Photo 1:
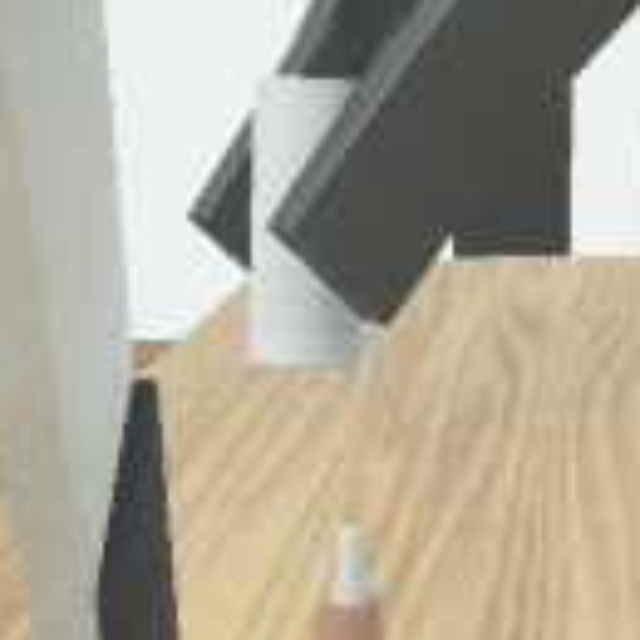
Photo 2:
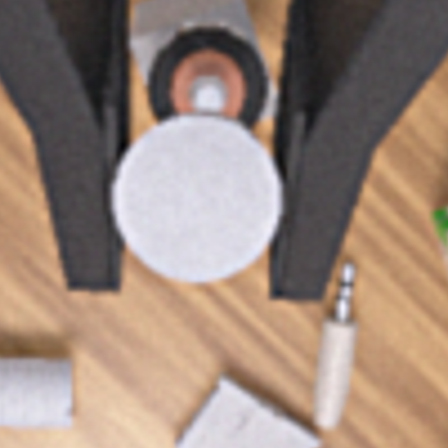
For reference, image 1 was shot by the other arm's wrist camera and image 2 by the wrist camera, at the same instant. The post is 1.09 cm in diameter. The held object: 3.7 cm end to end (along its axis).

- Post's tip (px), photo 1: (350, 528)
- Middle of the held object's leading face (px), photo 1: (304, 363)
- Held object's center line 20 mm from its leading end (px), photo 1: (309, 214)
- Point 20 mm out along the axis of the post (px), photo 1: (351, 391)
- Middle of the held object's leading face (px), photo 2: (203, 177)
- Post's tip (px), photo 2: (208, 99)
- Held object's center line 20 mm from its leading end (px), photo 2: (200, 187)
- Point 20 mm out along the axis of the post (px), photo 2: (209, 109)
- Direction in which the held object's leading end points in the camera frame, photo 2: [0.03, -0.14, 0.99]
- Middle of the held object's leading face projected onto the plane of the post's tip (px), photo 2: (202, 157)
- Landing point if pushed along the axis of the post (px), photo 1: (304, 534)
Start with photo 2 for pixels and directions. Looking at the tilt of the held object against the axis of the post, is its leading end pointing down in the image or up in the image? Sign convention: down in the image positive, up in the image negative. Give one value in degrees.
+3
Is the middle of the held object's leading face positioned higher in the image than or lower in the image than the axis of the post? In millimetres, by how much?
8 mm lower
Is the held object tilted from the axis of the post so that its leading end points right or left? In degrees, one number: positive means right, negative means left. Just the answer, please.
+1
